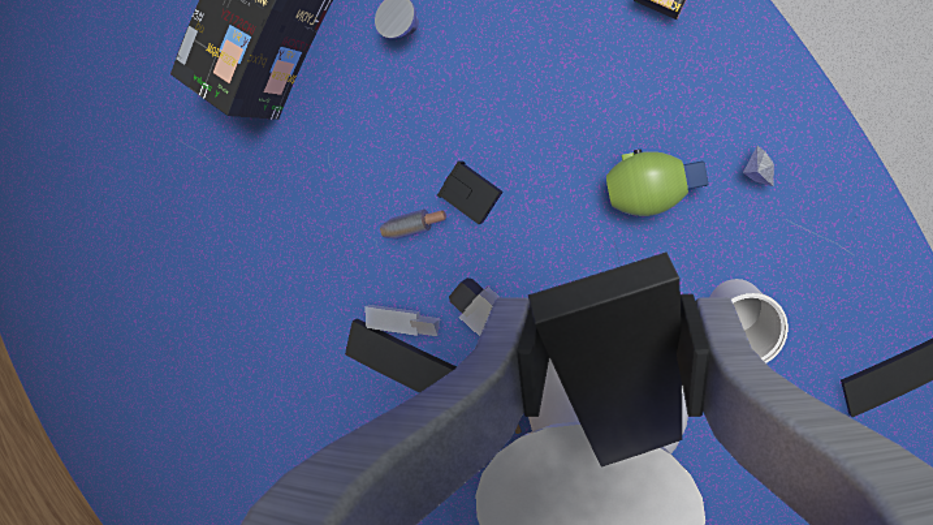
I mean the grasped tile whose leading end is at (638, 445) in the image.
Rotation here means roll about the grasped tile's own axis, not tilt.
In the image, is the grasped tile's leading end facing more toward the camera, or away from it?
Away

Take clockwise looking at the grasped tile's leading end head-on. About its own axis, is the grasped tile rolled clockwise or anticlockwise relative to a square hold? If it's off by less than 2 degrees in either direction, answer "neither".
Clockwise

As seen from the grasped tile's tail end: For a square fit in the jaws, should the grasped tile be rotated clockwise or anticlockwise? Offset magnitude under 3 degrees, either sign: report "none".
Clockwise

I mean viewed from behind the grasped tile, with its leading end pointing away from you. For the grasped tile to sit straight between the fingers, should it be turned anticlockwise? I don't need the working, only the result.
No

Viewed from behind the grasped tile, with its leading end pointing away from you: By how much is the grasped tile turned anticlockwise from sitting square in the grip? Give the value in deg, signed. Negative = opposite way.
17
